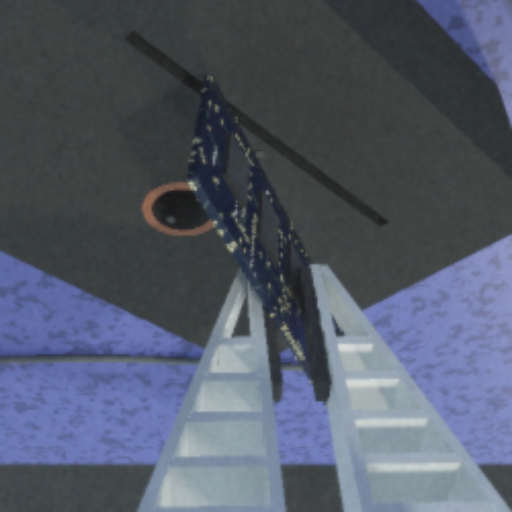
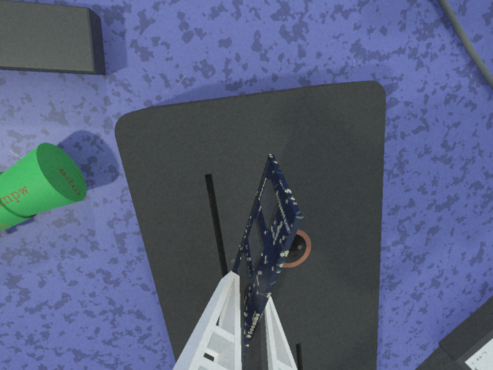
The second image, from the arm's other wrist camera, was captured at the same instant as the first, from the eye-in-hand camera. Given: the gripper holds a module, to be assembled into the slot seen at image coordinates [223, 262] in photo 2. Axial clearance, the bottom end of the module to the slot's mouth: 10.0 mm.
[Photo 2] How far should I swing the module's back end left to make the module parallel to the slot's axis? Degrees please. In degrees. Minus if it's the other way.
-6.0

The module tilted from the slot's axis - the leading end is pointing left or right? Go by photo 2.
right

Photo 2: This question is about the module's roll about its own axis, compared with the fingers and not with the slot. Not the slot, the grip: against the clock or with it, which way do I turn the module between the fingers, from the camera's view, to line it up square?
with

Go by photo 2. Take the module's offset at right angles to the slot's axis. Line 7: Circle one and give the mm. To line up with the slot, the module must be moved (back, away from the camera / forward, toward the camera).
Back, away from the camera, 11.0 mm

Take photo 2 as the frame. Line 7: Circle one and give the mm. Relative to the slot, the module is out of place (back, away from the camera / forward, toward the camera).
Forward, toward the camera, 11.0 mm

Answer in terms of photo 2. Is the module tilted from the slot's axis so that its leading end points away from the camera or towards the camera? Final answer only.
towards

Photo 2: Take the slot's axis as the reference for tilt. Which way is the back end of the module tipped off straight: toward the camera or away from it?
The back end is tipped away from the camera.

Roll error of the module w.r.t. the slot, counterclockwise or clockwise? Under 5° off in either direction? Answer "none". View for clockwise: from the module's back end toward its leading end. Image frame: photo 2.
clockwise

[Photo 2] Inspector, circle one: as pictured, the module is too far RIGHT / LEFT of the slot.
Right

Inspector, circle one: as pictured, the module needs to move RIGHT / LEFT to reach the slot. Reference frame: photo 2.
Left

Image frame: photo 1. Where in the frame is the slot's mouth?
[274, 142]

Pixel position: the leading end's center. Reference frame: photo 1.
[286, 221]

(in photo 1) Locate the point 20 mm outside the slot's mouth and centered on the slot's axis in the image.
[278, 214]

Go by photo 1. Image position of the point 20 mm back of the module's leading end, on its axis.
[286, 283]

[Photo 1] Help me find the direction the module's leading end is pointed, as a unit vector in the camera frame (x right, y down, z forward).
[0.06, -0.68, 0.73]

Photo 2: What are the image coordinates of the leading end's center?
[241, 246]

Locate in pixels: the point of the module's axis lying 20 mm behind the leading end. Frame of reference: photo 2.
[247, 289]

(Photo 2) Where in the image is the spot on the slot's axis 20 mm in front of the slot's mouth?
[228, 294]

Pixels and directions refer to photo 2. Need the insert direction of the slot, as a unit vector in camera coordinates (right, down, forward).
[-0.17, -0.30, 0.94]

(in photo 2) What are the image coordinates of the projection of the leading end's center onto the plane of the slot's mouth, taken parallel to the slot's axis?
[237, 234]

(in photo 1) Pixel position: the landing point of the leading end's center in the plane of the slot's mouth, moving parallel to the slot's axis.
[284, 187]
